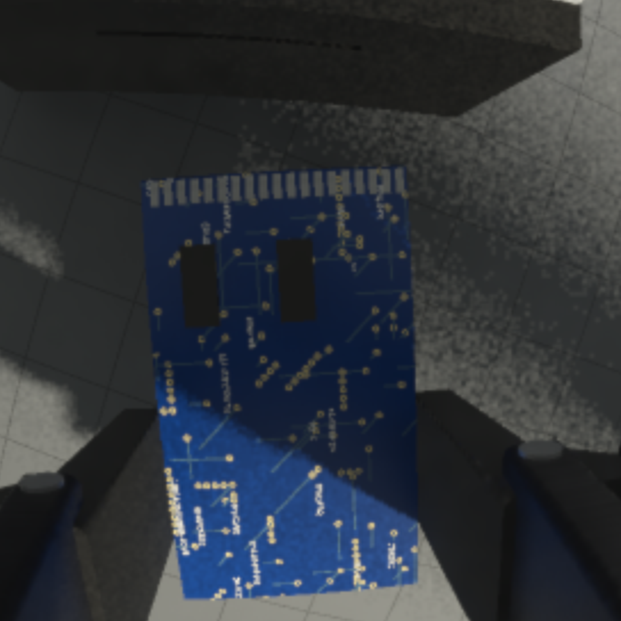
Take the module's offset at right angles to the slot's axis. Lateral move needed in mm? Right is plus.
-8.2 mm
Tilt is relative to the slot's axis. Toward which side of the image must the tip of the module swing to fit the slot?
Right
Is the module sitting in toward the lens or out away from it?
out
